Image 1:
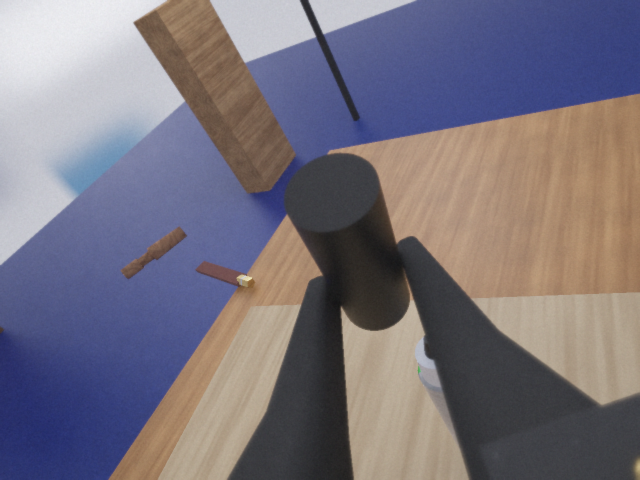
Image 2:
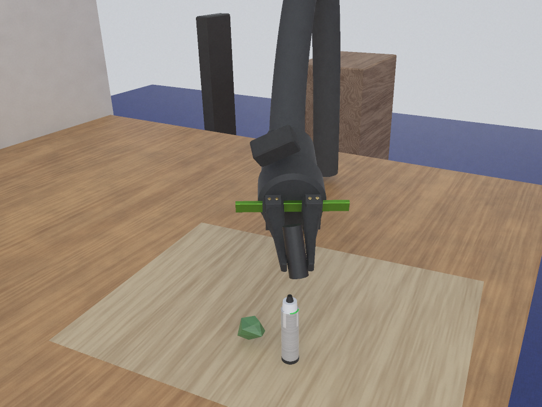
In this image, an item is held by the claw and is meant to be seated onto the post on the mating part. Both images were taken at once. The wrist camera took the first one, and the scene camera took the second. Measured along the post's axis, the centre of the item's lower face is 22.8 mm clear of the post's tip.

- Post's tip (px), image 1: (430, 337)
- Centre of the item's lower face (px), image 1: (376, 299)
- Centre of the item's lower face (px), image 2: (299, 276)
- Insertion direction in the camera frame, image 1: [0.42, 0.71, 0.56]
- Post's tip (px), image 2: (289, 295)
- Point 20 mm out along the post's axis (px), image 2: (289, 278)
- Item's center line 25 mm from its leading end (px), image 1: (357, 255)
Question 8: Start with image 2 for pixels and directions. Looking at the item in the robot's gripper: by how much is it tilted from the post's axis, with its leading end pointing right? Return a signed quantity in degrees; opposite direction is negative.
7.4
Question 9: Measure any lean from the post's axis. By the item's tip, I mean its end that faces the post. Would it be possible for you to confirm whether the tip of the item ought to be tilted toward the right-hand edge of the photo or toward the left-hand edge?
It ought to be tilted toward the left-hand edge.
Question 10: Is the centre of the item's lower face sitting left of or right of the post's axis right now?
Right
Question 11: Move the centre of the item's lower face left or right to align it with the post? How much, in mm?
Left, 9 mm
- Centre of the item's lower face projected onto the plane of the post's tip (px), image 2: (298, 296)
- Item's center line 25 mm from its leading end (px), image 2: (295, 251)
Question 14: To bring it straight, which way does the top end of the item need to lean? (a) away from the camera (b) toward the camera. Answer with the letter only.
b
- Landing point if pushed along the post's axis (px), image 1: (402, 346)
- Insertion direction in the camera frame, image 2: [0.02, 0.91, 0.42]
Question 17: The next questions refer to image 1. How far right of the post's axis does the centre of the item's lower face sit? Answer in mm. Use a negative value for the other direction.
-9
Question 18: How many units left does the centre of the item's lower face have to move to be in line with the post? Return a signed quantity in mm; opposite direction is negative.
-9
